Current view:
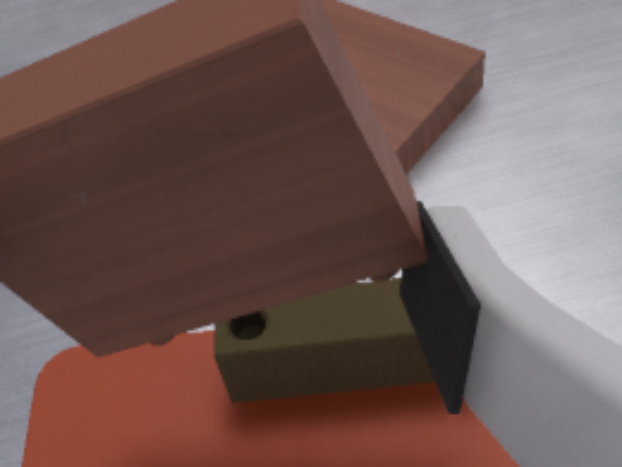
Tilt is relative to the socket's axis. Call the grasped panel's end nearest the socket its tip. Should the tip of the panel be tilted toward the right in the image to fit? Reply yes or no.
no
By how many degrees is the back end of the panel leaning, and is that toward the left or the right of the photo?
17°, toward the left.
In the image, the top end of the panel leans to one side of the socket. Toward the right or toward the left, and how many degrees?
Toward the left, 17°
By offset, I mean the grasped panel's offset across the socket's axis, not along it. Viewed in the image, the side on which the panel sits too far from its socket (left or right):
Left
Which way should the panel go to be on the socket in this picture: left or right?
right
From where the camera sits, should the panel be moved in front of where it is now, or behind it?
behind
